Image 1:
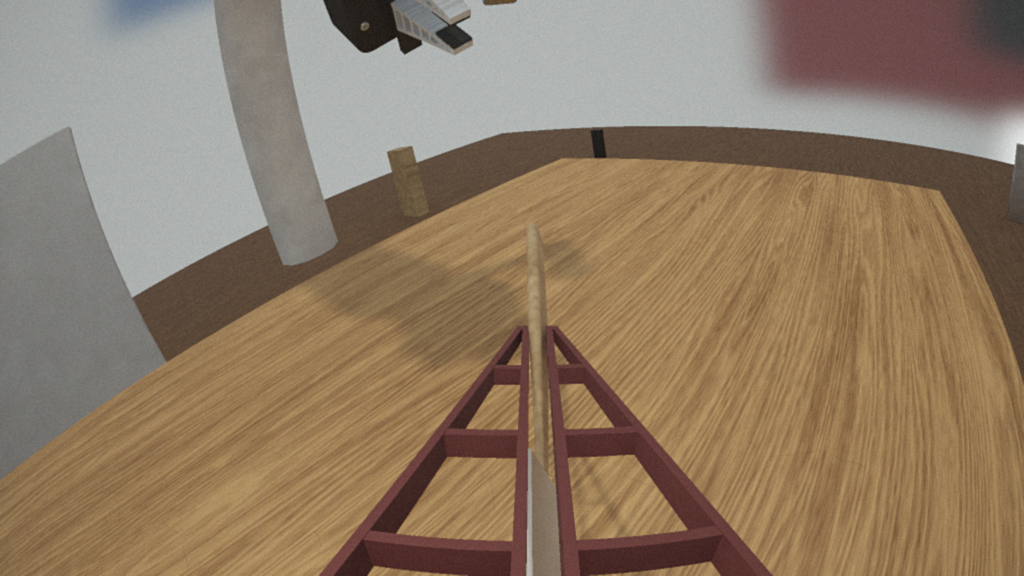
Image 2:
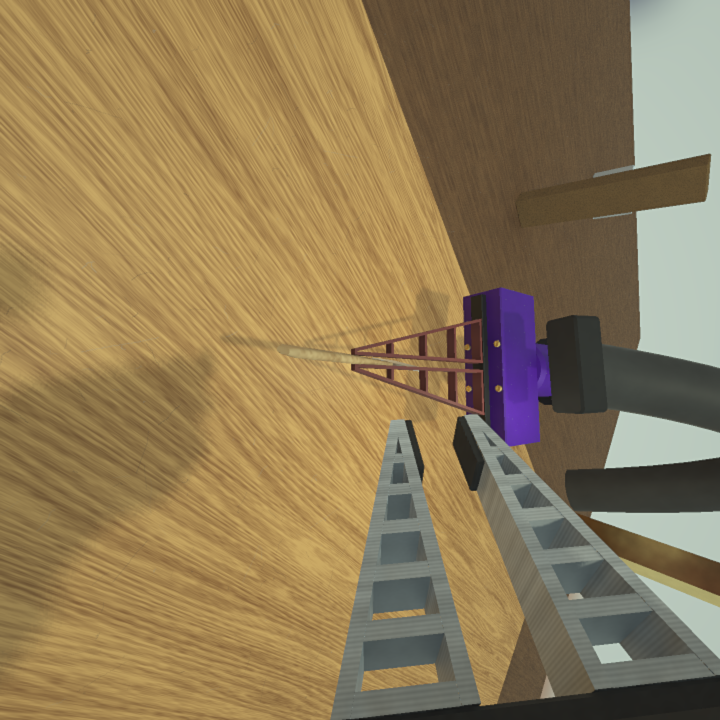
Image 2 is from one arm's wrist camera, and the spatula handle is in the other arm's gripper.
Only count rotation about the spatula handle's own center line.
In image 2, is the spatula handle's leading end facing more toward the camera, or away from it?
toward

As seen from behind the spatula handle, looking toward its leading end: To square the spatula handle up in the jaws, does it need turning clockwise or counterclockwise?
clockwise

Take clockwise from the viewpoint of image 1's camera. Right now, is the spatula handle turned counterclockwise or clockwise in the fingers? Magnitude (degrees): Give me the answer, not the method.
counterclockwise, 15.4°

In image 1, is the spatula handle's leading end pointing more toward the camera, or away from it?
away
